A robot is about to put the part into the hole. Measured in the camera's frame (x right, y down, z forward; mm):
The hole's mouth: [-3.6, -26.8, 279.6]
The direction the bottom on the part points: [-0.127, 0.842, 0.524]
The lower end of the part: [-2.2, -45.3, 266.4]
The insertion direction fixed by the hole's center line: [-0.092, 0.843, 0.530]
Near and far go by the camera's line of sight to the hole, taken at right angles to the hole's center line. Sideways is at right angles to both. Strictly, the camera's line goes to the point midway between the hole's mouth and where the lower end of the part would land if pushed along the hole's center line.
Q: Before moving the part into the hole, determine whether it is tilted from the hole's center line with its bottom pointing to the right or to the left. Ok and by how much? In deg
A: Left, 2 degrees
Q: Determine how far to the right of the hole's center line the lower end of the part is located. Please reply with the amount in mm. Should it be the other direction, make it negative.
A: -0.6
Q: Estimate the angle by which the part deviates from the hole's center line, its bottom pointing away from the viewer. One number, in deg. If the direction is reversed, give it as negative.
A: 0
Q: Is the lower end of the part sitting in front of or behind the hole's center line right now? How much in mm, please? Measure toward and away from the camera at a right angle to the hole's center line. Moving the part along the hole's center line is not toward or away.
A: In front, 1.4 mm
